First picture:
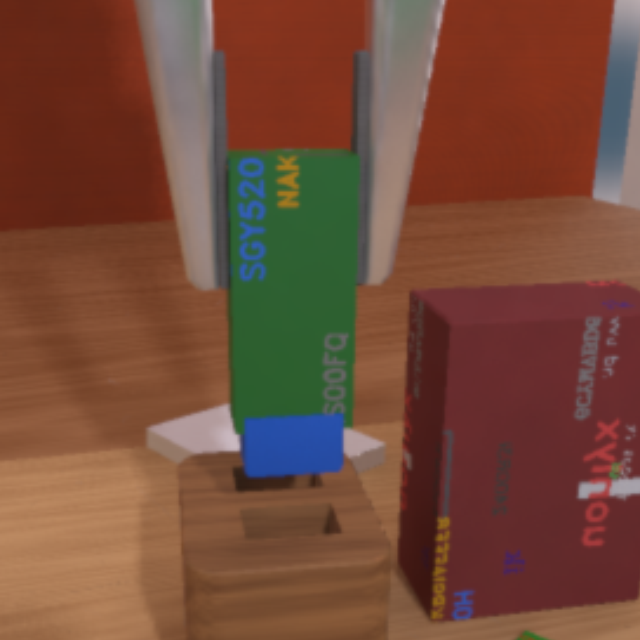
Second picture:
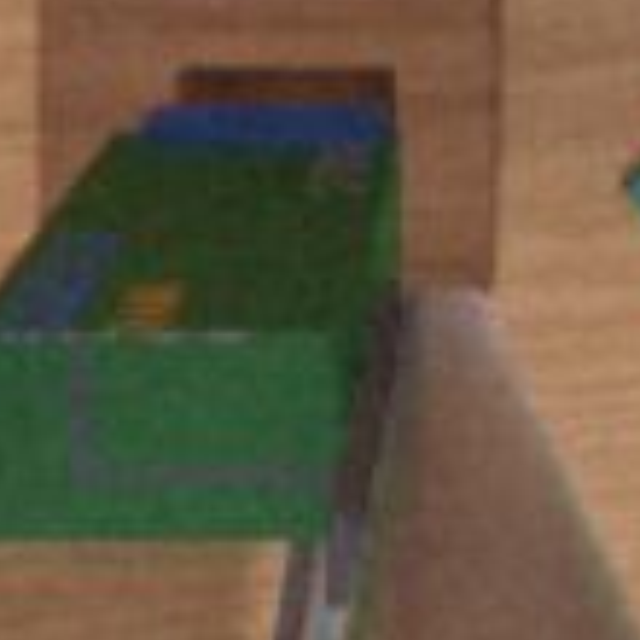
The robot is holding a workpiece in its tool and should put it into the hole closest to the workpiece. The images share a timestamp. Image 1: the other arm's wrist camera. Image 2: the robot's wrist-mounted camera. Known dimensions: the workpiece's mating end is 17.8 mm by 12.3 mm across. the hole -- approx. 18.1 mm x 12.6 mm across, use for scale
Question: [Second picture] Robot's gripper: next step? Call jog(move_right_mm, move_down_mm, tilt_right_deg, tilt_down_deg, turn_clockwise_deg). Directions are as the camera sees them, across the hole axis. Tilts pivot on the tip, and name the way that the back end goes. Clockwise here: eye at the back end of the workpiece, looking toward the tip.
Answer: jog(0.0, 0.0, 0, 0, 0)
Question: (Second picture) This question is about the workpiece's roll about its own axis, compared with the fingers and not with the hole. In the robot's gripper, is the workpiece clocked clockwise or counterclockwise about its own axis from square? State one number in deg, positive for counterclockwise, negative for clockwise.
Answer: 0
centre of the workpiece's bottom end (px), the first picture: (290, 461)
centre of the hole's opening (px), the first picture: (290, 520)
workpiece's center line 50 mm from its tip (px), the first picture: (290, 186)
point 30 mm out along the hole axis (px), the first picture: (290, 371)
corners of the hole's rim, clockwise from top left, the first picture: (239, 508), (331, 502), (343, 533), (245, 540)
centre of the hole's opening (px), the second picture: (285, 143)
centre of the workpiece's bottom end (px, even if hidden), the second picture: (269, 181)
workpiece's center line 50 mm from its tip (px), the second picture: (171, 402)
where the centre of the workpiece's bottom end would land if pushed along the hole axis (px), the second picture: (285, 143)
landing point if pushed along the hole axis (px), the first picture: (290, 520)
